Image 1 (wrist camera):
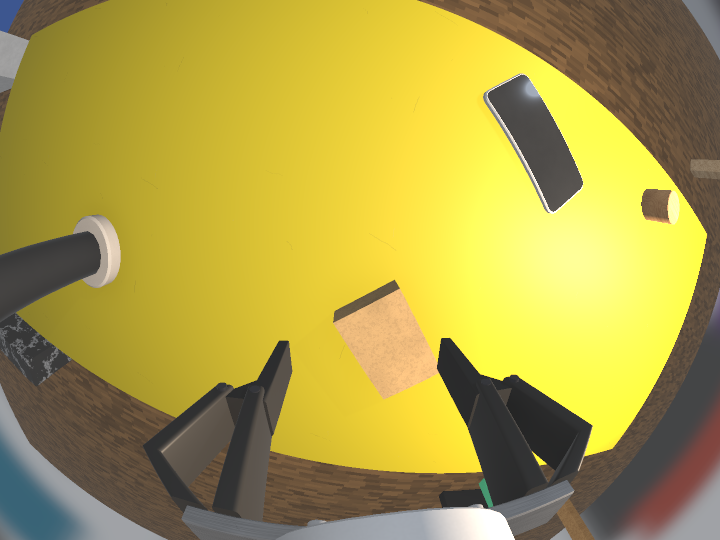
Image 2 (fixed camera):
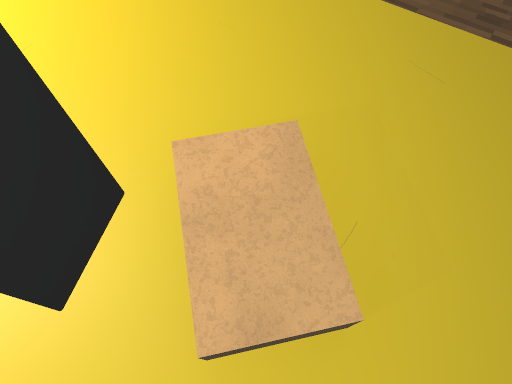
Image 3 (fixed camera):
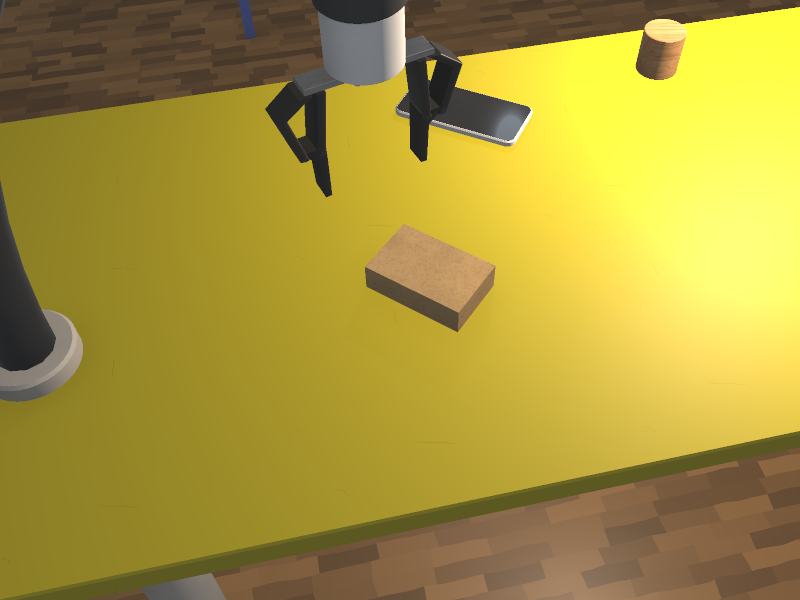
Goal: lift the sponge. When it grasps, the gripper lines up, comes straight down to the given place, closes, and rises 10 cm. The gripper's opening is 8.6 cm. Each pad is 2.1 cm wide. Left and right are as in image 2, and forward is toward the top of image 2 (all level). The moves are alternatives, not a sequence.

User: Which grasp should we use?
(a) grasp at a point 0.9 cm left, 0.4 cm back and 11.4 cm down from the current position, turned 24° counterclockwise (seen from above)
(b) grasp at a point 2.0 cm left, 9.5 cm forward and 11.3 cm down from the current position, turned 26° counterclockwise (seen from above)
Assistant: (b)

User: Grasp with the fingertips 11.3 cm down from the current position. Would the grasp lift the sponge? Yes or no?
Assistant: No

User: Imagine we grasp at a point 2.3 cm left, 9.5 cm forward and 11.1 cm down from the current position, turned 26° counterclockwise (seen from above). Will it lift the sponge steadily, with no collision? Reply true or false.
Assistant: true

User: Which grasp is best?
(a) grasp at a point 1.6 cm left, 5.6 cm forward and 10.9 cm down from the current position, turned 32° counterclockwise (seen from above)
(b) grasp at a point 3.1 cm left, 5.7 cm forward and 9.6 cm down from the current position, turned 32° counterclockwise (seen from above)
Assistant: (a)

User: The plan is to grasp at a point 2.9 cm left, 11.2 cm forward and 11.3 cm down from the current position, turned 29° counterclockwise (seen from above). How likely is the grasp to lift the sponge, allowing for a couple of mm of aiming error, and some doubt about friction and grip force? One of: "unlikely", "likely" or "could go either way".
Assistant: could go either way

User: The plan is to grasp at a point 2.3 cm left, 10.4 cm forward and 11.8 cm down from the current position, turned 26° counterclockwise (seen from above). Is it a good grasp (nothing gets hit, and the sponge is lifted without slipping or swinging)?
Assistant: Yes

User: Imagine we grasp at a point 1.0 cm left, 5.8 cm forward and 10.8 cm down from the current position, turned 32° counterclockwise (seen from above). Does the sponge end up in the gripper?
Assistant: Yes

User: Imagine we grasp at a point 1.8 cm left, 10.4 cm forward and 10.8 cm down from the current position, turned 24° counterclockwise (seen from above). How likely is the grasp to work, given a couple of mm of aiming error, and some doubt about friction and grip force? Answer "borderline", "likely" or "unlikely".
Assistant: likely
